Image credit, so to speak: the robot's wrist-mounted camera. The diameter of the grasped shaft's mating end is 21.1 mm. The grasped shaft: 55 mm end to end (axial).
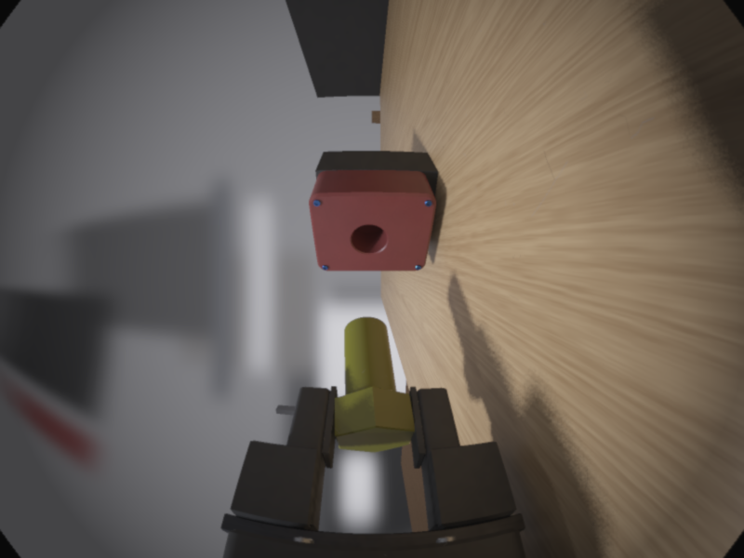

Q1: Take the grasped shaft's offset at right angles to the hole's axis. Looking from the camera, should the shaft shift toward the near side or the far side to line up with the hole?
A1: Near side
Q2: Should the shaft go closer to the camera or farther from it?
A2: Closer
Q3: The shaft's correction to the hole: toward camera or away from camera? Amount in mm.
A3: Toward camera, 3.4 mm.
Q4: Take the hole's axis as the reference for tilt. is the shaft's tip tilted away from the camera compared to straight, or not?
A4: yes
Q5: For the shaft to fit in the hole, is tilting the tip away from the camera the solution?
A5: No
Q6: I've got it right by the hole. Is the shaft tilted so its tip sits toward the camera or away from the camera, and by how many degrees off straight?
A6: Tip away from the camera, 6°
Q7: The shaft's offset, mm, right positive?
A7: -2.3 mm
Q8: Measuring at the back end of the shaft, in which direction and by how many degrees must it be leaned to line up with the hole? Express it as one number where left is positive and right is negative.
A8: +3°
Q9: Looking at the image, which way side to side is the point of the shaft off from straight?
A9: Left
